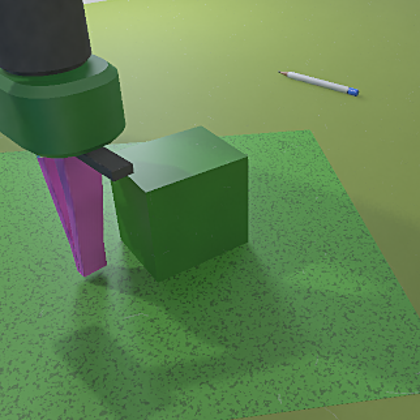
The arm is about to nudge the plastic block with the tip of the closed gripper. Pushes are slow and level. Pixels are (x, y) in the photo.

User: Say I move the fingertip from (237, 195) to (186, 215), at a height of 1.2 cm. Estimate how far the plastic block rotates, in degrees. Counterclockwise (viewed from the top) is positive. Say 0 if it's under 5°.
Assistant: 11
